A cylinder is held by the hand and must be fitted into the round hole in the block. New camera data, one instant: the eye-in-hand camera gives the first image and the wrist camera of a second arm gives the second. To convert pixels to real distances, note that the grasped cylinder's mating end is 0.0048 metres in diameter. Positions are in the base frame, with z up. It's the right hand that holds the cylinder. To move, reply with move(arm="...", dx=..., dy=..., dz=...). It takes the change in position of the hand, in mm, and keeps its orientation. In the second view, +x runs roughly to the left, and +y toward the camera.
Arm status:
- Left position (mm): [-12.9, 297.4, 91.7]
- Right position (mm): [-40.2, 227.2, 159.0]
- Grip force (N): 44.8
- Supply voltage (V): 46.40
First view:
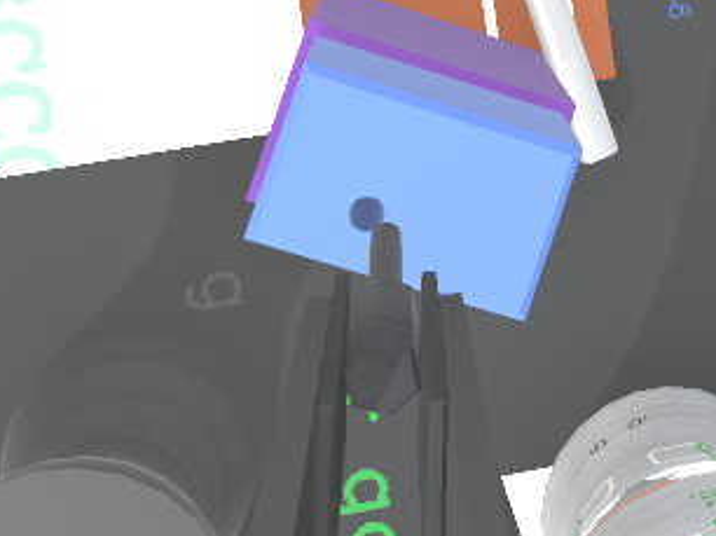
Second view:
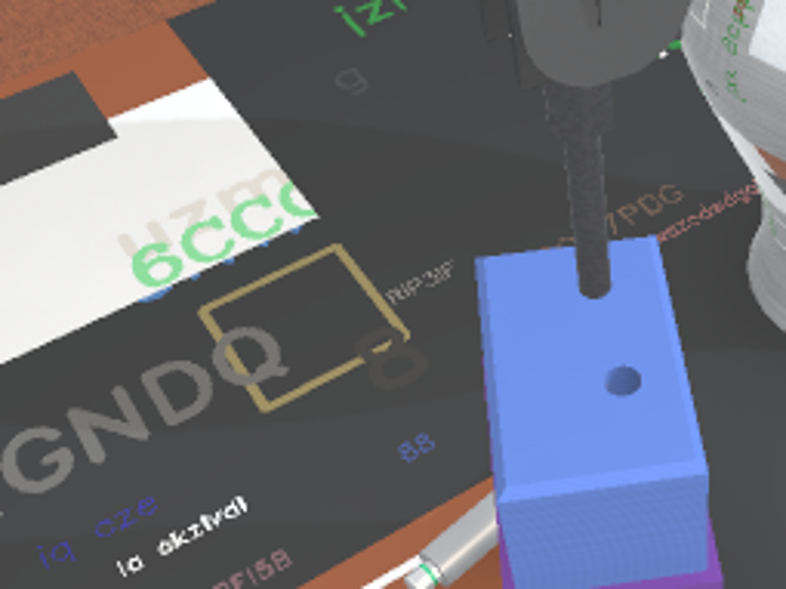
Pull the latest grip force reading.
44.8 N

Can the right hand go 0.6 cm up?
move(arm="right", dx=0.0, dy=0.0, dz=6.0)
